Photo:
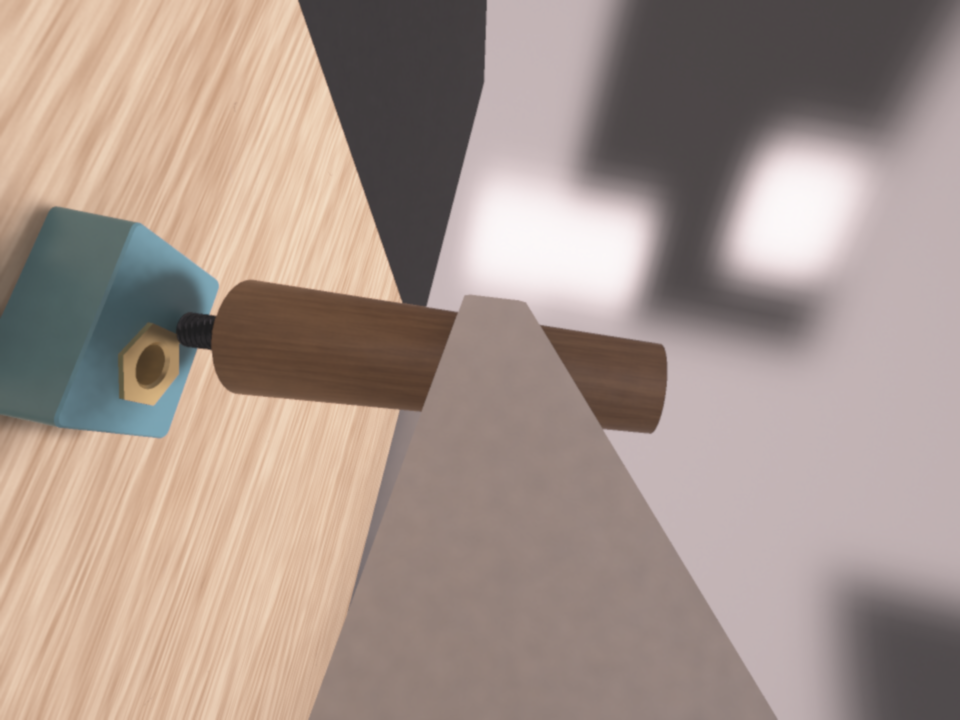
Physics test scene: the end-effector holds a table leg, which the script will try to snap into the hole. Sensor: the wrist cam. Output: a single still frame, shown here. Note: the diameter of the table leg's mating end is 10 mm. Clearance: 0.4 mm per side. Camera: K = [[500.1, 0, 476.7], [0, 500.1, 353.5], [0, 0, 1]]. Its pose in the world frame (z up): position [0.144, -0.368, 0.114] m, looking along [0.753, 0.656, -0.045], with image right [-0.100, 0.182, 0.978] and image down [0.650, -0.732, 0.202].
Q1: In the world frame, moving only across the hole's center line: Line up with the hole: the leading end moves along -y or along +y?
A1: -y
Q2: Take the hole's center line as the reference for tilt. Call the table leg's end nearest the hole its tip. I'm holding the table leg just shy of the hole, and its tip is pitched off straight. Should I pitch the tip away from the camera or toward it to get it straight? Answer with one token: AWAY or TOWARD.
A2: TOWARD
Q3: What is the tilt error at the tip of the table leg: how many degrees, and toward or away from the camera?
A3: 4.5° away from the camera
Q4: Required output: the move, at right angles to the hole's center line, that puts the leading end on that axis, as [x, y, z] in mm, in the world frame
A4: [-0.7, -14.2, 0.0]
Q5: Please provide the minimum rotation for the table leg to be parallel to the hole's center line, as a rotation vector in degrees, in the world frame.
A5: [1, 6, 0]
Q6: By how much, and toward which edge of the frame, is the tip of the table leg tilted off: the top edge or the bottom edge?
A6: 4.1° toward the bottom edge
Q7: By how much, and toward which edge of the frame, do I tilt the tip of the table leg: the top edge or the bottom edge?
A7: 4.1° toward the top edge
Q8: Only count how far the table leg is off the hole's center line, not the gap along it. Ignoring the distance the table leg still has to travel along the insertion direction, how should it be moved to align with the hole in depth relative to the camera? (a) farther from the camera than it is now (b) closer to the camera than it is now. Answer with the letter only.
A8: b
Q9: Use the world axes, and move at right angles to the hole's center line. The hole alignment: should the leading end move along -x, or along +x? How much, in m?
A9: -x, 0.001 m
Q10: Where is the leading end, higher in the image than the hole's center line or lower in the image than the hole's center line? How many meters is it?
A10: higher, 0.011 m
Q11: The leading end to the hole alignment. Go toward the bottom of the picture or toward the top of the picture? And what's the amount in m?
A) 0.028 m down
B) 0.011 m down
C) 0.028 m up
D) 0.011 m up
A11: B
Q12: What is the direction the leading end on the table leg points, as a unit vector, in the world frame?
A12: [0.11, -0.01, -0.99]
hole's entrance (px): (153, 365)
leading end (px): (187, 329)
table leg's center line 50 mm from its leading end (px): (359, 351)
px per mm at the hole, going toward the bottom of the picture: 3.9
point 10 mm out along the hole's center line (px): (190, 373)
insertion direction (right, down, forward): [-0.98, -0.20, 0.05]
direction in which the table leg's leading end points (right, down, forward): [-0.99, -0.12, 0.11]
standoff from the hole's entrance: 0.001 m
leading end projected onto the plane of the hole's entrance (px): (185, 329)
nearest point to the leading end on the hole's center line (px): (155, 366)
